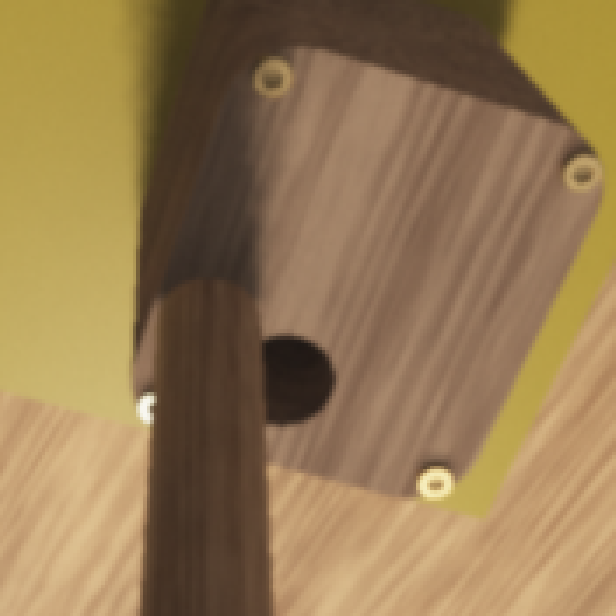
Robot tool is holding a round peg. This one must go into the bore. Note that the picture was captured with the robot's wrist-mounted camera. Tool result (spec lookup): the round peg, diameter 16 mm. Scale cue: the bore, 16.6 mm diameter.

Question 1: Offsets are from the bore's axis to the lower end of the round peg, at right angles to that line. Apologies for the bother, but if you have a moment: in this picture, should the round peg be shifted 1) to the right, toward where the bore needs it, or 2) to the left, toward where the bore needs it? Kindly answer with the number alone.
1
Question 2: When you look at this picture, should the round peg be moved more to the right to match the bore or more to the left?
right
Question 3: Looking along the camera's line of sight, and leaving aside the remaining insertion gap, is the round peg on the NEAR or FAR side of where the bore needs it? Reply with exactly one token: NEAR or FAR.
NEAR
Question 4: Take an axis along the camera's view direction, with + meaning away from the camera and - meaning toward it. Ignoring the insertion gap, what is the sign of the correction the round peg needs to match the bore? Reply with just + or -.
+
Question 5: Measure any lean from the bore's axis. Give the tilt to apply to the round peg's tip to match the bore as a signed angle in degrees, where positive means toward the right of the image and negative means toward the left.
-3°
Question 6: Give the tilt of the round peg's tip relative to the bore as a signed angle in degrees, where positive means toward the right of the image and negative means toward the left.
+3°
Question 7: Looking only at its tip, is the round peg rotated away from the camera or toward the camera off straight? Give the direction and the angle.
Toward the camera, 10°
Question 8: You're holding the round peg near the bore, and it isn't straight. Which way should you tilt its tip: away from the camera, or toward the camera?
away
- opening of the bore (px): (283, 381)
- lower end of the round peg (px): (208, 321)
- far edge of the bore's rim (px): (288, 425)
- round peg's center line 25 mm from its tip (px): (208, 427)
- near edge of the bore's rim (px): (278, 334)
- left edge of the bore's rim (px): (231, 387)
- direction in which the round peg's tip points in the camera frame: [0.03, -0.60, 0.80]
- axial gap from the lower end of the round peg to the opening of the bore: 3.5 mm
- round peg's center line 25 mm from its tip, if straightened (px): (214, 401)
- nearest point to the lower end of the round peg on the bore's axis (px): (285, 391)
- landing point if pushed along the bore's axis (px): (208, 311)
